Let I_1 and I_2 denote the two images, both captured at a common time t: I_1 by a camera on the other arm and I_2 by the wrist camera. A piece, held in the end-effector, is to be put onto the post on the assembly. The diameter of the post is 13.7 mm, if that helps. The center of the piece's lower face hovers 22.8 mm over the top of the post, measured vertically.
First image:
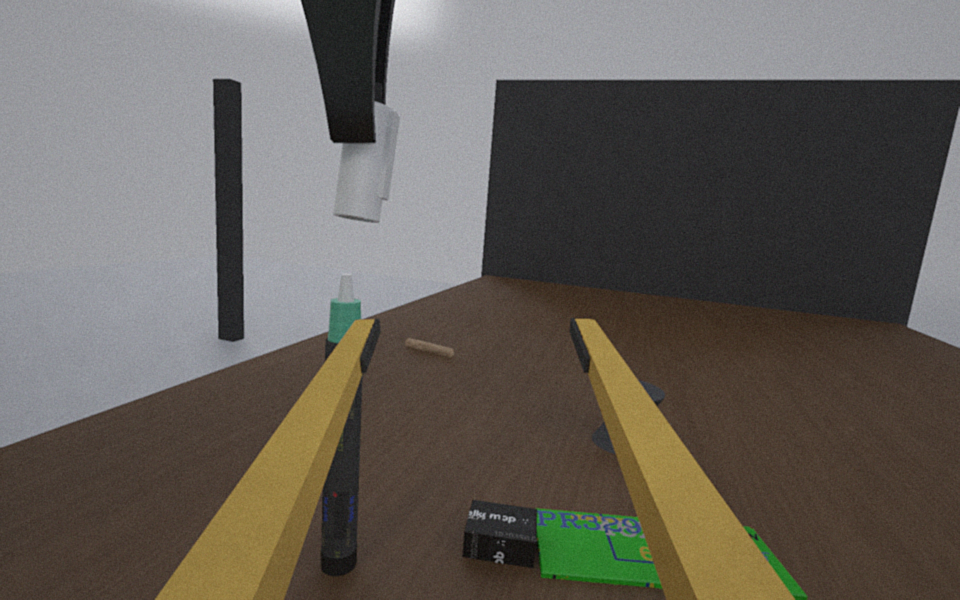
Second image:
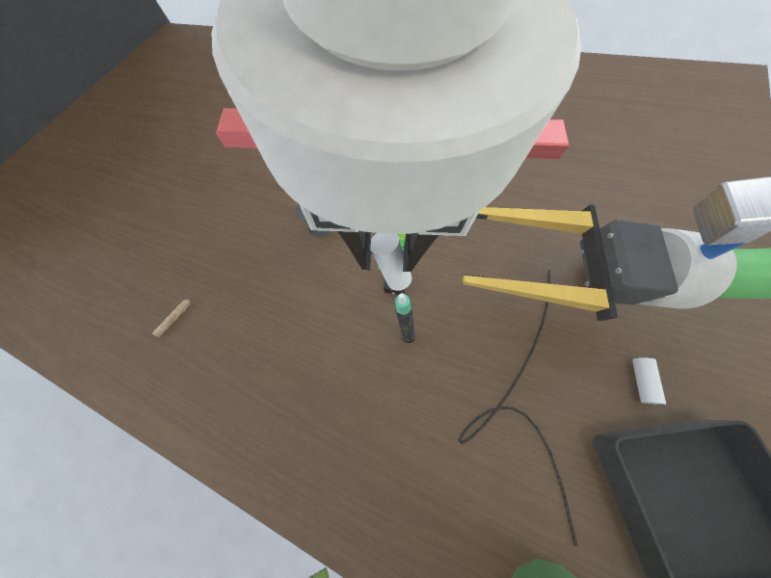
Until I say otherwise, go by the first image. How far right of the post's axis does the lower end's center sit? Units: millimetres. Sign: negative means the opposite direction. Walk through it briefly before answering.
Lower end at (356, 218), post at (346, 274)
Gap along the axis ≈ 22.8 mm
Pushed straight on, it lands at (354, 275)
Its miss has a component of 8.1 px right
Scale that way ≈ 2.52 px/mm
Offset = 8.1 / 2.52 = 3.2 mm
Answer: 3.2
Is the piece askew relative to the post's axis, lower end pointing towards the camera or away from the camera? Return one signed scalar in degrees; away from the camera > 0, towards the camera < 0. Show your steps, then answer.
If it were straight, the piece would be seen about 88° from end-on
It's seen about 95° from end-on
Its top leans 95 - 88 = 7° away from the camera, so its lower end points towards the camera
Answer: -7
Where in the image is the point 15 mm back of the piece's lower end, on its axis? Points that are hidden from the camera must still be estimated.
(361, 181)
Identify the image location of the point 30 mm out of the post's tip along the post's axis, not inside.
(348, 200)
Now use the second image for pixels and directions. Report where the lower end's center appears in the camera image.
(399, 279)
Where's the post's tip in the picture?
(401, 295)
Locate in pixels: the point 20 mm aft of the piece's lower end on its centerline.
(393, 264)
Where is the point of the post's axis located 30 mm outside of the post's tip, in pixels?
(398, 279)
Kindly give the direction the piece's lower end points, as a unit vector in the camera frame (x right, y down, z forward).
[0.26, 0.45, 0.85]
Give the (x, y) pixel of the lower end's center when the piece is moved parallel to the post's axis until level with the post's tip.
(401, 292)
